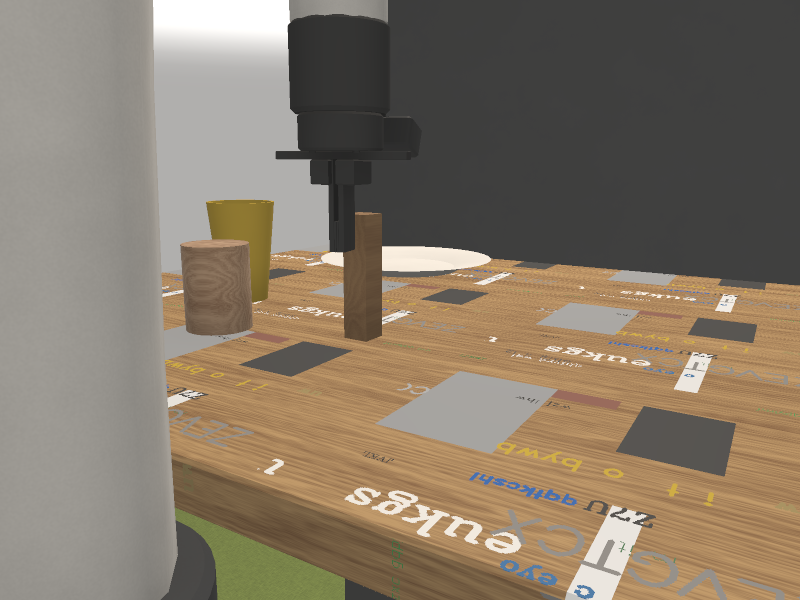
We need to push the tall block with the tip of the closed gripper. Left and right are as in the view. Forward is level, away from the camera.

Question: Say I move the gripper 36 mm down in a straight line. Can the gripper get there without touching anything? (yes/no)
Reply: yes
